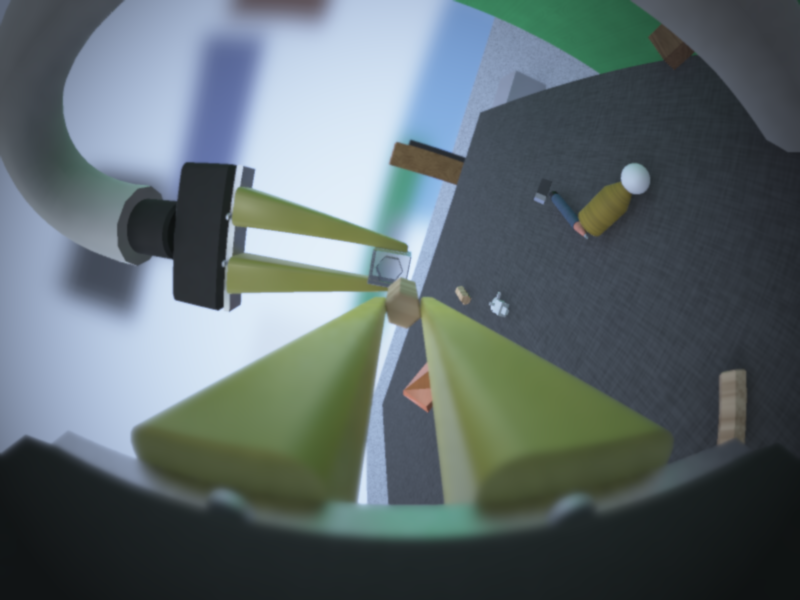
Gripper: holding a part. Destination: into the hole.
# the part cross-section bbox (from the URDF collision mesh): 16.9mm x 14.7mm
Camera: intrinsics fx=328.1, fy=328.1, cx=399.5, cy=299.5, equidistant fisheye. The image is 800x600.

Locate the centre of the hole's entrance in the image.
(389,270)

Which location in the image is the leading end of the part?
(403,291)

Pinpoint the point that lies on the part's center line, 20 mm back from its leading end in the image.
(403,300)

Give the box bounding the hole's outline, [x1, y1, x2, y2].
[376, 257, 402, 282]

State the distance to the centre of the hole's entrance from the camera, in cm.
20.5 cm

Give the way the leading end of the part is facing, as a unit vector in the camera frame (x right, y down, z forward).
[0.01, -0.24, 0.97]

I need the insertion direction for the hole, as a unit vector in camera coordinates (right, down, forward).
[0.03, -0.26, 0.97]

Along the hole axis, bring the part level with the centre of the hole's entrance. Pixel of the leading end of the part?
(404,280)

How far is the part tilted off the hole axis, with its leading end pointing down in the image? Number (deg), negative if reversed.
1.0

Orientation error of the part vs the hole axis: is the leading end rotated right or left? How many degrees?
0.9° left

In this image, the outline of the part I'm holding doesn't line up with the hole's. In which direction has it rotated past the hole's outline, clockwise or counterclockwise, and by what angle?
Clockwise, 8.3°.

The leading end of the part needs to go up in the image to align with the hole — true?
yes

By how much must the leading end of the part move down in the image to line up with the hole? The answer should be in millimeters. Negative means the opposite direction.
-7
